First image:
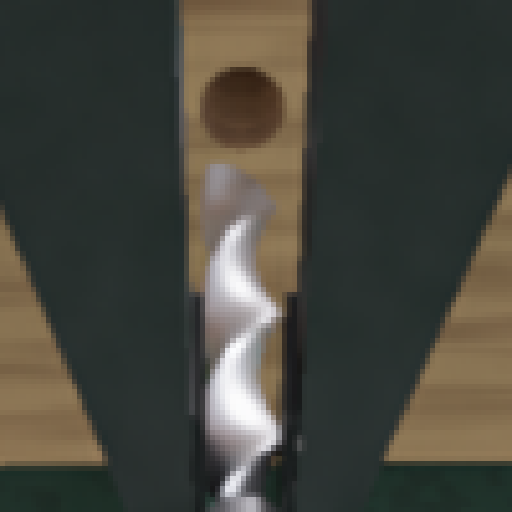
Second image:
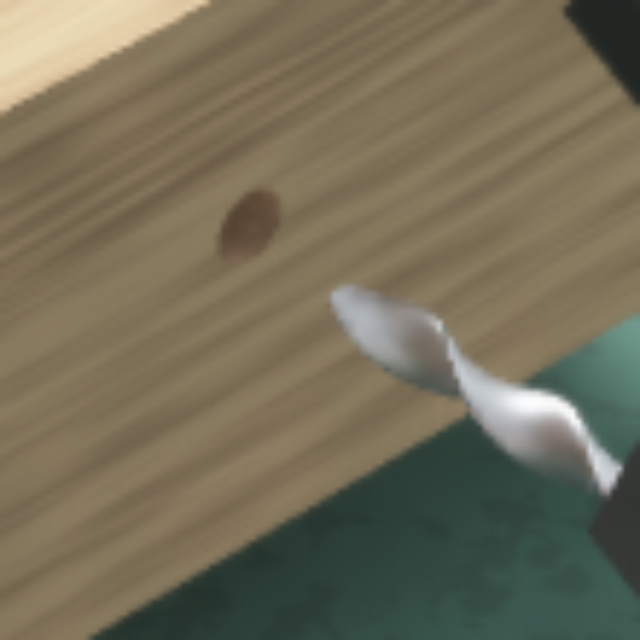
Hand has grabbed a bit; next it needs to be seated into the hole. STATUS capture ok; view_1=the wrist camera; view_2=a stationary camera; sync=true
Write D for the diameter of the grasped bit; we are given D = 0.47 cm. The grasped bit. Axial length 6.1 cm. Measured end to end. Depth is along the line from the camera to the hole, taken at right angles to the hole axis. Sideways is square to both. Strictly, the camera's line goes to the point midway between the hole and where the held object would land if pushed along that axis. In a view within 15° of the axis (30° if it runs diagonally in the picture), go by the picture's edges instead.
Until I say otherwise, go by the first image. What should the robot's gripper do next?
It's lined up and straight, so slide it straight in.
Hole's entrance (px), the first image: (242, 108)
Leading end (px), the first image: (237, 187)
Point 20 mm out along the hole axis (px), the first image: (245, 280)
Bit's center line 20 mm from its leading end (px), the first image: (240, 375)
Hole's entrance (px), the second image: (249, 226)
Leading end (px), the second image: (350, 301)
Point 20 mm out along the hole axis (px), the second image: (471, 378)
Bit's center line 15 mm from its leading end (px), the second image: (520, 417)
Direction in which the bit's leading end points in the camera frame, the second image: [-0.68, -0.45, 0.57]
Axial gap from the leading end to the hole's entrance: 10 mm
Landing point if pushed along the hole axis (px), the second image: (245, 229)
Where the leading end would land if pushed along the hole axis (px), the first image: (236, 108)
